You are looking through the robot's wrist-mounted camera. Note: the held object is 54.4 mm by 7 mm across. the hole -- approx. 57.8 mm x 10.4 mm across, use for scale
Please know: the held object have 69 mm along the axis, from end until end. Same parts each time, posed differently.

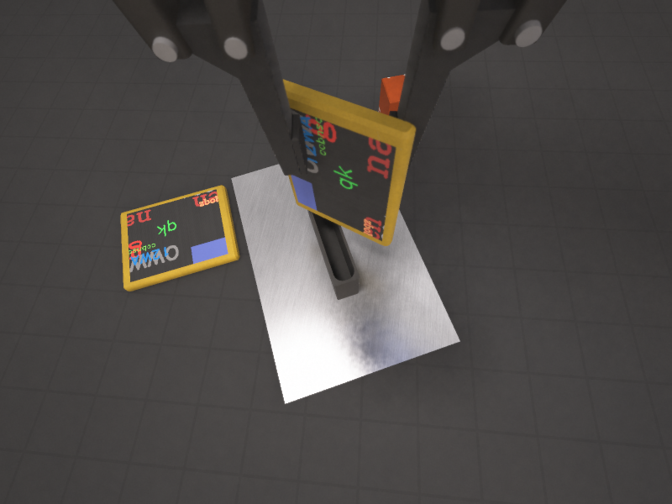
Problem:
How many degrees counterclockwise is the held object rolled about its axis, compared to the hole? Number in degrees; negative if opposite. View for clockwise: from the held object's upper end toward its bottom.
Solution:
41
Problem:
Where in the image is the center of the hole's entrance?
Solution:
(328, 228)
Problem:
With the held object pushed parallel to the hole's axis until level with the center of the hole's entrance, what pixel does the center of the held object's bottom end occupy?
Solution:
(342, 222)

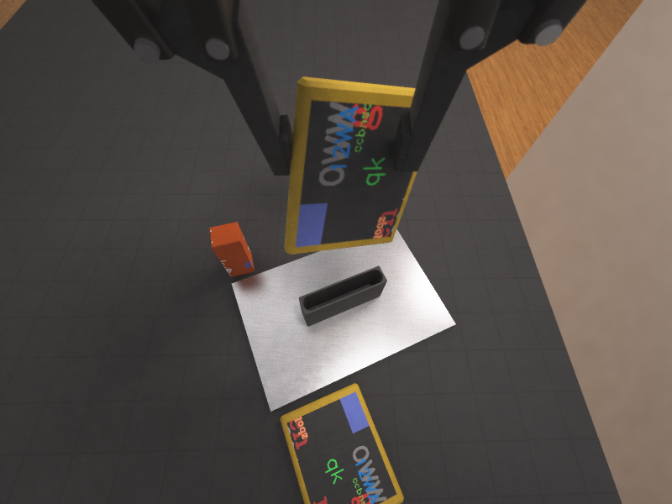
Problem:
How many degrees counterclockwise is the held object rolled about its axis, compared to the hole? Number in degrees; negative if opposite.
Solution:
-5
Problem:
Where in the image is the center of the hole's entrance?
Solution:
(343, 289)
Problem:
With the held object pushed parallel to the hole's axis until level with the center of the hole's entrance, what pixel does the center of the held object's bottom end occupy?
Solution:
(336, 295)

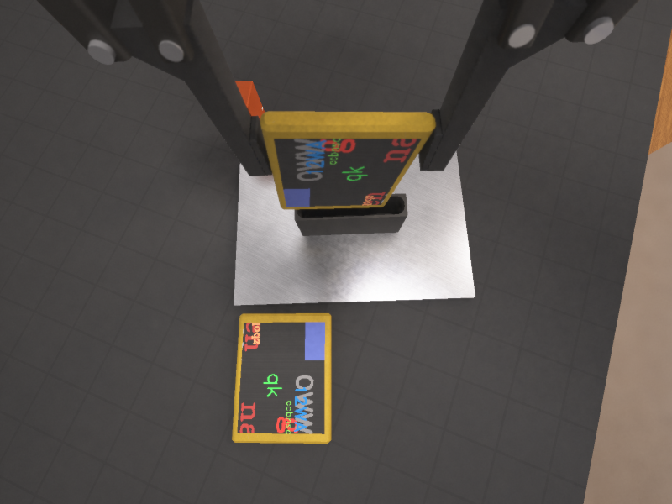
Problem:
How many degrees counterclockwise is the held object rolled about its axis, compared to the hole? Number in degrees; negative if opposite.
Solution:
2
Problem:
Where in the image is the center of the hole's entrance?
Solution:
(350, 207)
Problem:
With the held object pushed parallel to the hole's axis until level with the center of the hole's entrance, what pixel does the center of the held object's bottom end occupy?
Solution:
(333, 207)

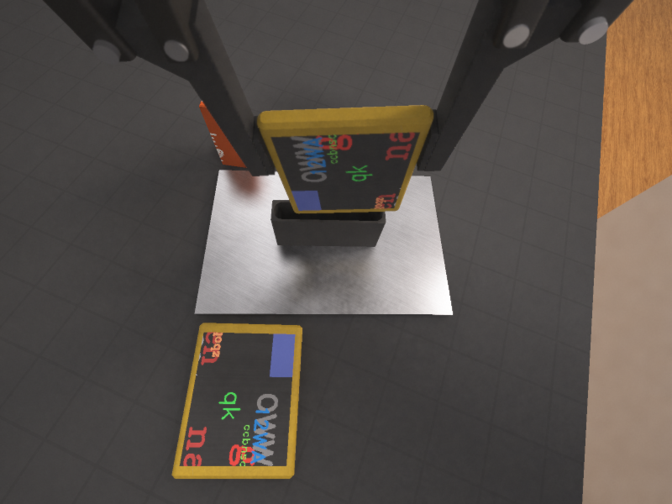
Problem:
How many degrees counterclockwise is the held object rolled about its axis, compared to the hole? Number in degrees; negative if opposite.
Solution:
0
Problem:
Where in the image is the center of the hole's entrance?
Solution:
(328, 211)
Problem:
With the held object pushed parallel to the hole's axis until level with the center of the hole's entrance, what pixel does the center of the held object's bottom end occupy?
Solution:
(345, 212)

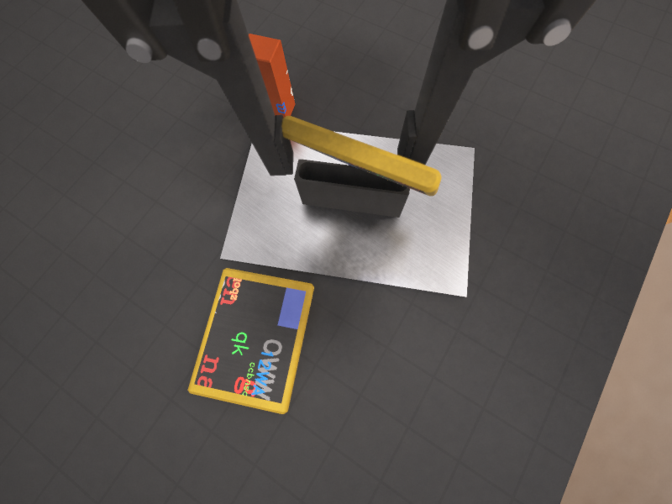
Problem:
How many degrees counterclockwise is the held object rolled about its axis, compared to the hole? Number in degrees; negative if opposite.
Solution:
-17
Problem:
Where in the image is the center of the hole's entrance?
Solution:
(352, 176)
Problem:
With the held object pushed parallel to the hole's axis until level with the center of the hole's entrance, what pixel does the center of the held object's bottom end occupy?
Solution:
(386, 174)

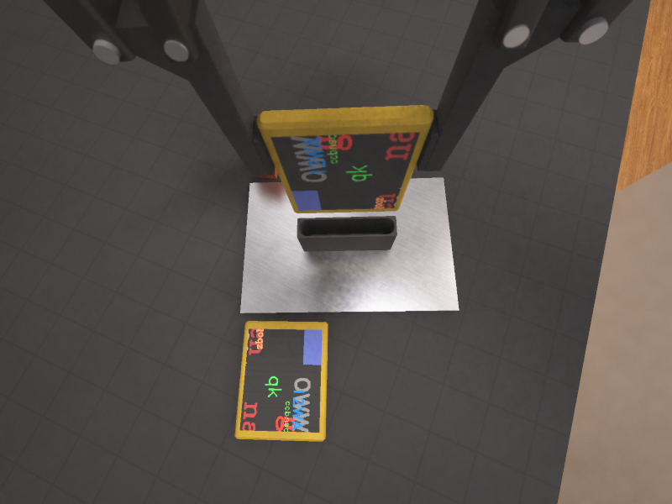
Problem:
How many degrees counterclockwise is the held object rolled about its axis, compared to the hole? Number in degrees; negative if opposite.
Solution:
0
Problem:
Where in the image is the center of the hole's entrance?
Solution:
(346, 226)
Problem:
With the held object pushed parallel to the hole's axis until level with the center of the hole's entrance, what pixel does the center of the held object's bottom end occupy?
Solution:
(346, 226)

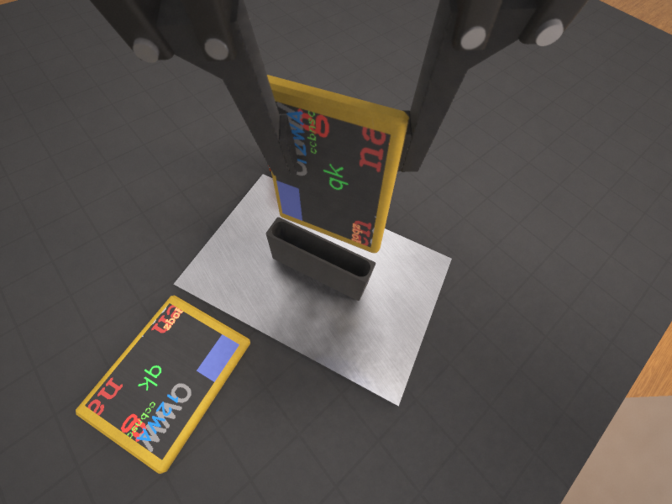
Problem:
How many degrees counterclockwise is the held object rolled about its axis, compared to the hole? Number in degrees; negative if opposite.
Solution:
0
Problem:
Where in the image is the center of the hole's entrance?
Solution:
(320, 248)
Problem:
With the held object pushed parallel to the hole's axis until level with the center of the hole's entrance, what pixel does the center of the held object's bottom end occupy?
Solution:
(327, 244)

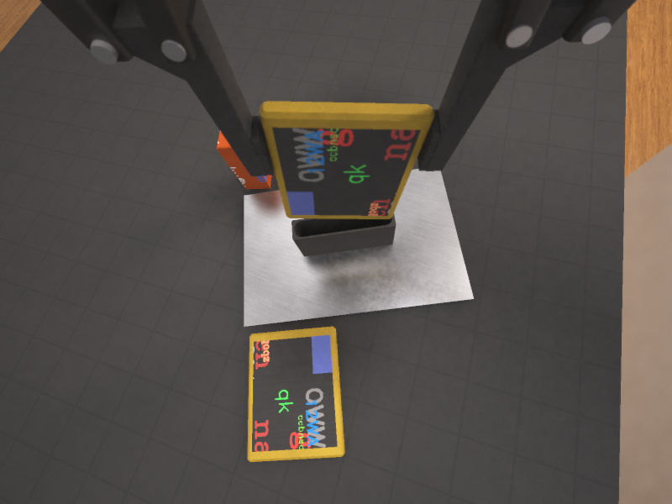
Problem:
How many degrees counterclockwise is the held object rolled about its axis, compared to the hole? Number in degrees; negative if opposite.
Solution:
-6
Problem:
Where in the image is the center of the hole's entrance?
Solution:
(342, 223)
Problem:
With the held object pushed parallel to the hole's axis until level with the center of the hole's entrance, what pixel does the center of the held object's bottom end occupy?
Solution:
(343, 230)
